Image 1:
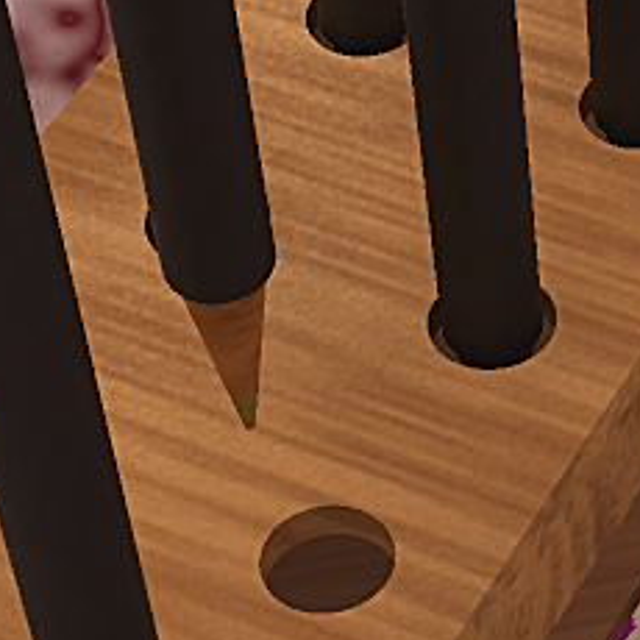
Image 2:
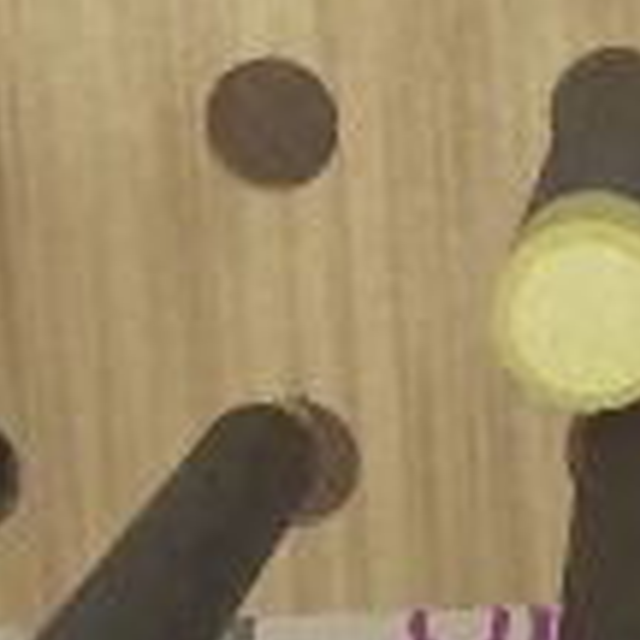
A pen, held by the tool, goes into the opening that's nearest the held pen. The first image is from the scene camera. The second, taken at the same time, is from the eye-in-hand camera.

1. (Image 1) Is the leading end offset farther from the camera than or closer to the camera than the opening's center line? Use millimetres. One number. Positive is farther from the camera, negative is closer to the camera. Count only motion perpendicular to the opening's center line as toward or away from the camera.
7.3
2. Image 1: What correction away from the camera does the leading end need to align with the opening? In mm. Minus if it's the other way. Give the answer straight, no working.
-7.3
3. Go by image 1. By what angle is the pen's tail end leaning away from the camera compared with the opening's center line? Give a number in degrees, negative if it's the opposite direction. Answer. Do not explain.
-3
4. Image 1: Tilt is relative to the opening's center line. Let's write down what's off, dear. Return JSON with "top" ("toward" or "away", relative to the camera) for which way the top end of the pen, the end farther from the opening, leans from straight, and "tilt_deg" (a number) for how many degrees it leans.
{"top": "toward", "tilt_deg": 3}
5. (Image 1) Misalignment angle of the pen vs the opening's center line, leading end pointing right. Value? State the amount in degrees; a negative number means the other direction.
0
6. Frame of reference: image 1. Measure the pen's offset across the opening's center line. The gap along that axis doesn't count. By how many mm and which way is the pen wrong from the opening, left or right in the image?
4.8 mm left
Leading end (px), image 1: [249, 425]
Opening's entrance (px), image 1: [327, 559]
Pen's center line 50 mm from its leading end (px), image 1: [177, 39]
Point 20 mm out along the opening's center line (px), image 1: [303, 418]
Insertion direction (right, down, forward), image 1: [0.05, 0.63, 0.78]
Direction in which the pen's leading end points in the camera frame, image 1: [0.04, 0.59, 0.81]
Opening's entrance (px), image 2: [293, 463]
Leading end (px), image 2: [302, 400]
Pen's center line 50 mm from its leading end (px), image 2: [197, 548]
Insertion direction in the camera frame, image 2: [-0.03, -0.22, 0.98]
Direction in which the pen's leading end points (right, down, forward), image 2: [0.00, -0.25, 0.97]
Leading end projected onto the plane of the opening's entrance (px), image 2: [317, 377]
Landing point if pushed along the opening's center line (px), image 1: [265, 507]
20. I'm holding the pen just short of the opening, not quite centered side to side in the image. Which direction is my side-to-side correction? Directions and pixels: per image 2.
Leftward.
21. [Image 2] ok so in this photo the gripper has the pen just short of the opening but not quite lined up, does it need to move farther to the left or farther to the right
farther to the left
